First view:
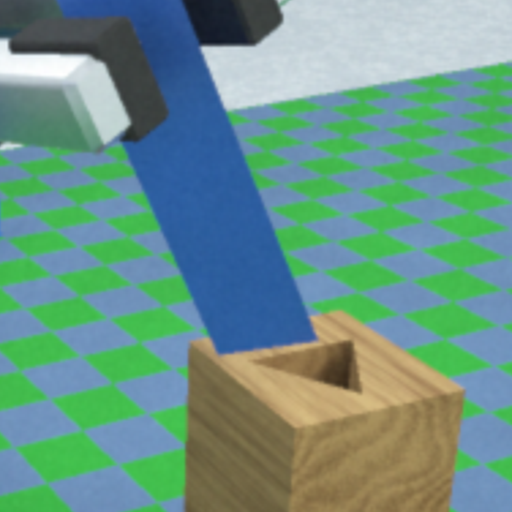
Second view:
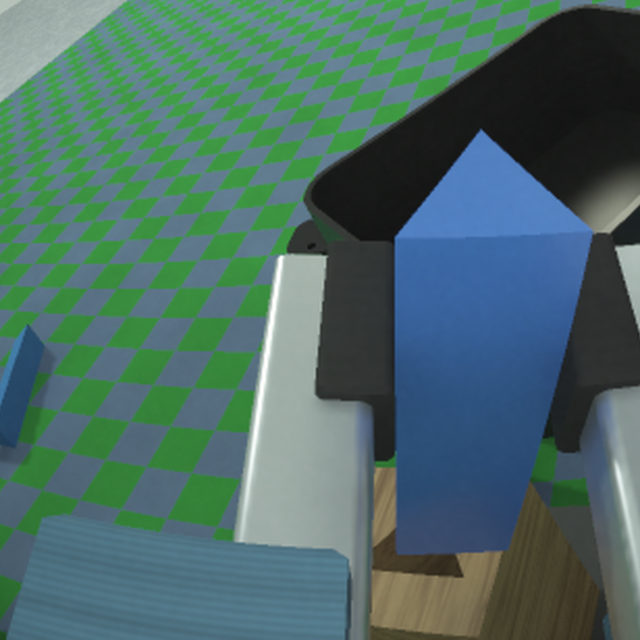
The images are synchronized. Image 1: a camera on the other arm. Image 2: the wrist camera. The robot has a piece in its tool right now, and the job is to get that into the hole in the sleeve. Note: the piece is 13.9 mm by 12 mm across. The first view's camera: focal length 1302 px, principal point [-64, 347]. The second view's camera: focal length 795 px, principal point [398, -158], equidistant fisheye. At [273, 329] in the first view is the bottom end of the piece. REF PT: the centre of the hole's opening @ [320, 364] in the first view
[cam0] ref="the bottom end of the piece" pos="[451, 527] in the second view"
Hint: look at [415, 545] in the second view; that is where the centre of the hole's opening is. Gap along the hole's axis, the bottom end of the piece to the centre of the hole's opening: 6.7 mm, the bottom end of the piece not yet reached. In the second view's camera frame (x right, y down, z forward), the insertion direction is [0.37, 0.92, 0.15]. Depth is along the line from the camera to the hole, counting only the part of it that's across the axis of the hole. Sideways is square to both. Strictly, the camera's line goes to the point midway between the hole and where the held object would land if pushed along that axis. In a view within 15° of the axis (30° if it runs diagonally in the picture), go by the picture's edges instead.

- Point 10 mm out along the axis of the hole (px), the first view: [325, 297]
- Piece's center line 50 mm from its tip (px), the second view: [478, 315]
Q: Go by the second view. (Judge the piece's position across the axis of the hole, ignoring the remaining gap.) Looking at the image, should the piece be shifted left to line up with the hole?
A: Yes
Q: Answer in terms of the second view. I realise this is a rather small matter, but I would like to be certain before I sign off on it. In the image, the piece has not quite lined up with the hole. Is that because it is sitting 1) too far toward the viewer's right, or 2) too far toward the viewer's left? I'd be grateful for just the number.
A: 1
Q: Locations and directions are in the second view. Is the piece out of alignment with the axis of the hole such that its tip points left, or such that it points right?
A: Left
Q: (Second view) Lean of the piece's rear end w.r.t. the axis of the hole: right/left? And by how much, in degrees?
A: Right, 14°
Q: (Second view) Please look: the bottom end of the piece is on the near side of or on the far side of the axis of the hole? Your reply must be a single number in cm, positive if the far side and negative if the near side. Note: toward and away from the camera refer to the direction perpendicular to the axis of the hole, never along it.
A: -0.56
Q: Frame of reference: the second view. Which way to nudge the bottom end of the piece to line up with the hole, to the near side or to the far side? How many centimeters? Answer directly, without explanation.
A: Far side, 0.56 cm
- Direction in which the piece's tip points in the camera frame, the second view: [0.00, 0.95, 0.32]
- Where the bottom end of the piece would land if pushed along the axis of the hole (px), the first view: [270, 374]
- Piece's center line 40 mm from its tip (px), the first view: [163, 69]
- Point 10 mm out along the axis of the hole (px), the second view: [387, 513]
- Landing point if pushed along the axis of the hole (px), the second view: [468, 548]
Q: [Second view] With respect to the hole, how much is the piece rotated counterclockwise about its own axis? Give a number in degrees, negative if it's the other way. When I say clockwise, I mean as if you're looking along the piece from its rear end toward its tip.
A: +16
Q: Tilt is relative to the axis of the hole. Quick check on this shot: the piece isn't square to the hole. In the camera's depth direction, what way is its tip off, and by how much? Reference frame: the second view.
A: Away from the camera, 19°
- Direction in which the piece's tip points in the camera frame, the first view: [0.45, 0.77, 0.46]
